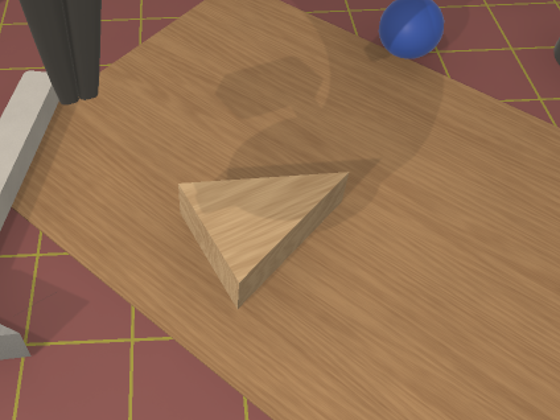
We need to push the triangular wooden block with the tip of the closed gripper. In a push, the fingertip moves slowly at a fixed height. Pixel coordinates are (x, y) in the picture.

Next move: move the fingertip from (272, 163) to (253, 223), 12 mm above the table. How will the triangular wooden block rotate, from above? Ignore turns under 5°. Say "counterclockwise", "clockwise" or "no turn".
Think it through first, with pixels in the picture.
In the picture, it goes mostly down.
The center of mass is at (255, 224).
The push's line passes through the center of mass.
Pushing down, through the center of mass, slides it with almost no turn.
Answer: no turn
